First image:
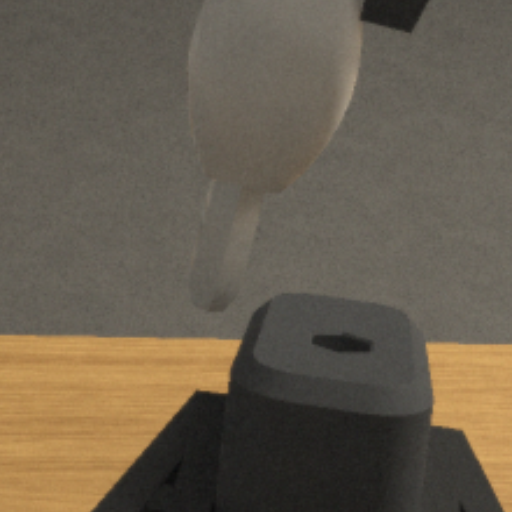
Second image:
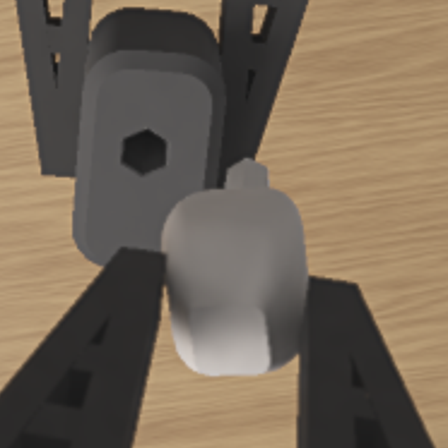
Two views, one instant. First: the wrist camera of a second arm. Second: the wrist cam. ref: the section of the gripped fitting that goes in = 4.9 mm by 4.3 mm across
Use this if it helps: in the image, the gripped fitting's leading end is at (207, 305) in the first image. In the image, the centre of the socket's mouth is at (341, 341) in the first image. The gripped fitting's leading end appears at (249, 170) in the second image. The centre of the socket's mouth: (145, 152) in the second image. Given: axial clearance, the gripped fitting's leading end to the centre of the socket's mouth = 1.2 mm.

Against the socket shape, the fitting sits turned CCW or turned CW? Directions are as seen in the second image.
CCW
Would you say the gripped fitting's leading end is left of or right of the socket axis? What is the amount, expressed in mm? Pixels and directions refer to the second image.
Right, 11.1 mm
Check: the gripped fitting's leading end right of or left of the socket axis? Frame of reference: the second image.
Right
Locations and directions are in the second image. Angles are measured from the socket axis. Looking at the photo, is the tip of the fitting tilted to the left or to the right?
To the right.
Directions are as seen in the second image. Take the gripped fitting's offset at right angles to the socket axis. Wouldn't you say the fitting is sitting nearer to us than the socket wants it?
No
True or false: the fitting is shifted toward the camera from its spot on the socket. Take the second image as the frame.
False
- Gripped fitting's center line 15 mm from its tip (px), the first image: (251, 133)
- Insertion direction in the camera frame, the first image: [-0.11, 0.99, 0.09]
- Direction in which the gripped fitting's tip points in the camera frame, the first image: [-0.25, 0.96, 0.09]
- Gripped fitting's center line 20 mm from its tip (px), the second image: (238, 267)
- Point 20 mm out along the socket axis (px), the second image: (145, 247)
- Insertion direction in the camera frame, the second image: [0.01, -0.26, 0.97]
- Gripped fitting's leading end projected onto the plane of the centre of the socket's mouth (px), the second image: (248, 165)
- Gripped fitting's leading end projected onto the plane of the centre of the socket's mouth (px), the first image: (205, 320)
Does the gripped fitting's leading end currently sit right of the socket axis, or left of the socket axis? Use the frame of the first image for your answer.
Left
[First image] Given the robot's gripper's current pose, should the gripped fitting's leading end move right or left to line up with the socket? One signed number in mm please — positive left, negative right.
-11.4
